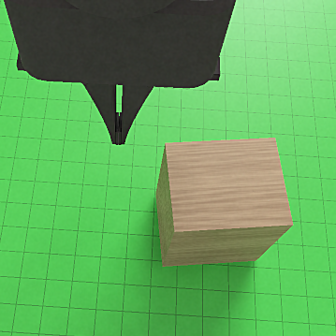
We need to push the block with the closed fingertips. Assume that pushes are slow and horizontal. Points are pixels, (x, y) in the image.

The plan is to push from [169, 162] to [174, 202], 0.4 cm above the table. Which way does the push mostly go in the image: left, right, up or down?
down

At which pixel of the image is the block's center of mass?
[214, 206]

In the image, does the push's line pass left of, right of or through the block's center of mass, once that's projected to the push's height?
Left of it

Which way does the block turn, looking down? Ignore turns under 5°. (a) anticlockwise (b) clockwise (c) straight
a
